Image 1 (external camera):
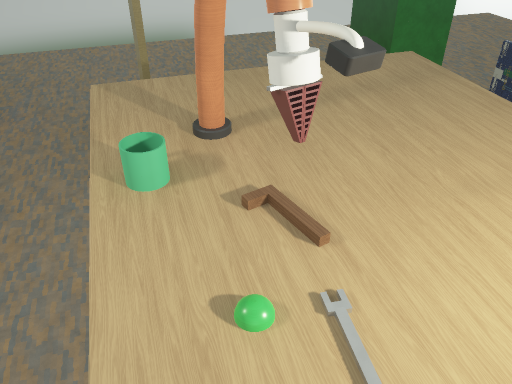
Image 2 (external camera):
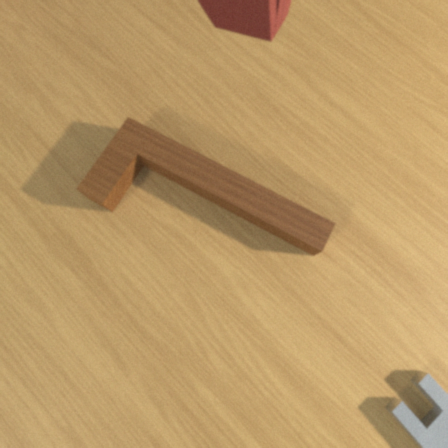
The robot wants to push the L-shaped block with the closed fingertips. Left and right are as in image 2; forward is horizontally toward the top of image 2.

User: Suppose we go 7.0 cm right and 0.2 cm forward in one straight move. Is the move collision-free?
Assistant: Yes.
